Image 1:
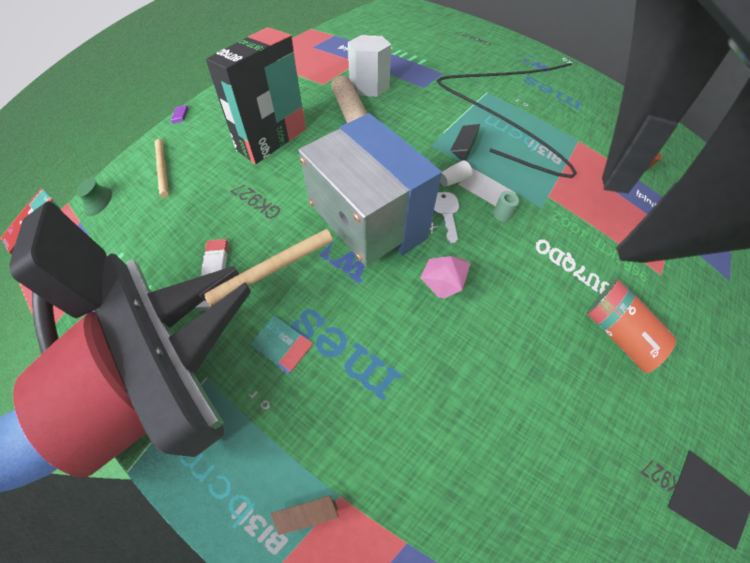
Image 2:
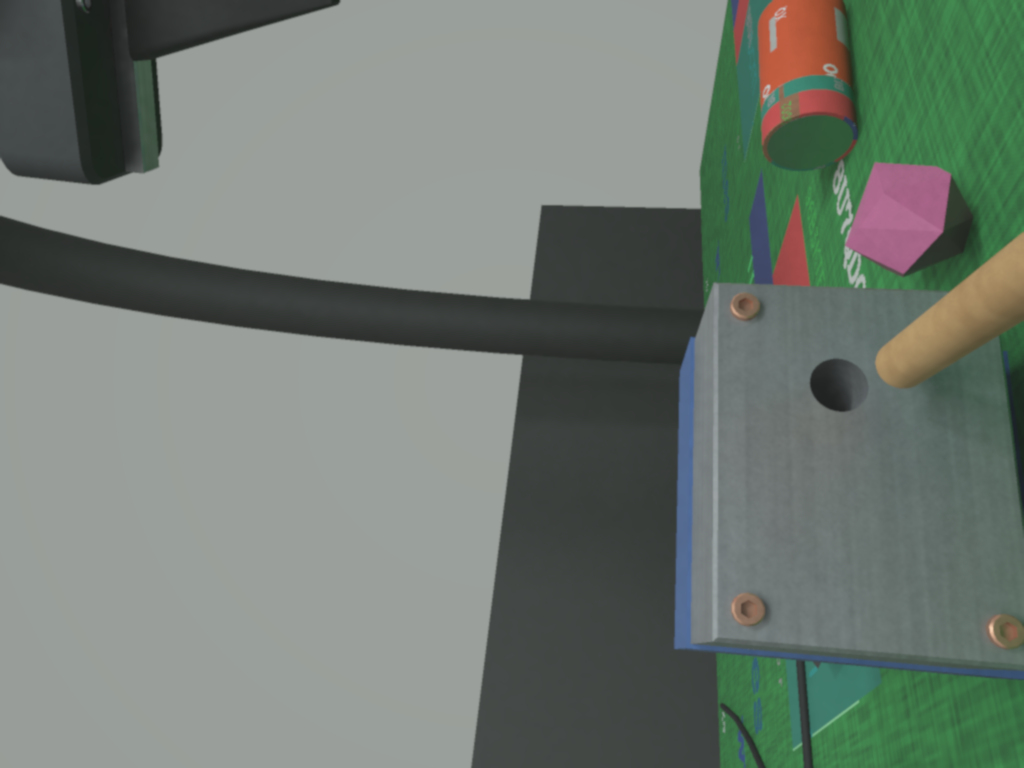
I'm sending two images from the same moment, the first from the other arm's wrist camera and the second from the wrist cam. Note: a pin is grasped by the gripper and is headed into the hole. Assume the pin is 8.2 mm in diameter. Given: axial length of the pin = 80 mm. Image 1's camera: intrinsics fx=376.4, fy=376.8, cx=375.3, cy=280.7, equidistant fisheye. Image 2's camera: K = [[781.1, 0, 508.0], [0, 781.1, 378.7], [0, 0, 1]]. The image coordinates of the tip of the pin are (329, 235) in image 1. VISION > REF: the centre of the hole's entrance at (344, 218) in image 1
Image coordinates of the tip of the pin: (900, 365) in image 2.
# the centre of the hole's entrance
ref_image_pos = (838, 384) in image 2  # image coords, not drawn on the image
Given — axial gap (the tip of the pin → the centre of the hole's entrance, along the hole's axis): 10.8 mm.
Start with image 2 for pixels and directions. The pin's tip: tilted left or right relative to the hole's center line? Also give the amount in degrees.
right, 1 degree
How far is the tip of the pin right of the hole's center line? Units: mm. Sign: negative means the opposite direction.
7
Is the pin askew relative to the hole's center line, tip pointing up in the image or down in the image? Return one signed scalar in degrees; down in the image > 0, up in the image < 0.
-5
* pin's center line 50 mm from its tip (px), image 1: (253, 275)
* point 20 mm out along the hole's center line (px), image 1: (315, 236)
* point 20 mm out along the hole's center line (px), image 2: (877, 343)
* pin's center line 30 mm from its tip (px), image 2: (986, 304)
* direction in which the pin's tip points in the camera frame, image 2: [0.12, 0.24, 0.96]
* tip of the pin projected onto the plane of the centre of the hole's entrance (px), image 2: (878, 386)
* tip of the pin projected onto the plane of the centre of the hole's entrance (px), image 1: (344, 225)
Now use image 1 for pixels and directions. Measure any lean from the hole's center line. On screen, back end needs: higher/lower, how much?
Lower, 5°
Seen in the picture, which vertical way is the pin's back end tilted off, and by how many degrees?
Up, 5°
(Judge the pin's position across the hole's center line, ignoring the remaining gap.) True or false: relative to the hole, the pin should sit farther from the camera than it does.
False
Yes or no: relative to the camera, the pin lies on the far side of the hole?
Yes
